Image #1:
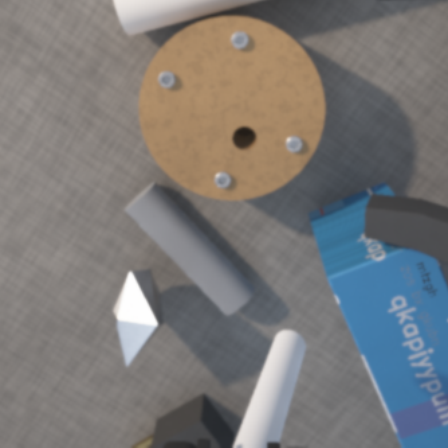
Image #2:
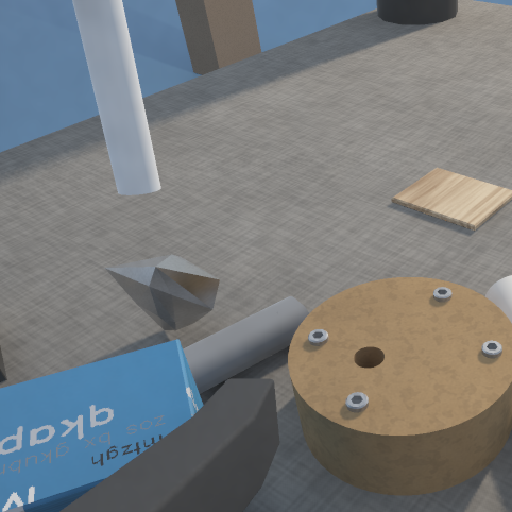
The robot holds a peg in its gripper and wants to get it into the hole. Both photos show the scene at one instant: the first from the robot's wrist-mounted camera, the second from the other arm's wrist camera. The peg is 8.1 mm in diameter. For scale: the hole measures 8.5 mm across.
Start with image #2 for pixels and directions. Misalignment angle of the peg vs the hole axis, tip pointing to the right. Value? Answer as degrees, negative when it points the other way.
-4
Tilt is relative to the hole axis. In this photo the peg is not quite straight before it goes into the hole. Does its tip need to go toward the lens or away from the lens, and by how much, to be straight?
Away from the lens, 15°
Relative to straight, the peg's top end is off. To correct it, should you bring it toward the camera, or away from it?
toward
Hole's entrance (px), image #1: (244, 138)
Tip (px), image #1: (290, 344)
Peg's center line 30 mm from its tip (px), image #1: (262, 428)
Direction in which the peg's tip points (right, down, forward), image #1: [0.30, -0.22, 0.93]
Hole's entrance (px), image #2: (369, 357)
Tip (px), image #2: (139, 190)
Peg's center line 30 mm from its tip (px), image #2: (103, 26)
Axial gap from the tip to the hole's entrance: 59 mm
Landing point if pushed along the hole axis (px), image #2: (210, 392)
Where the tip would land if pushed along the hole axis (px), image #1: (278, 247)
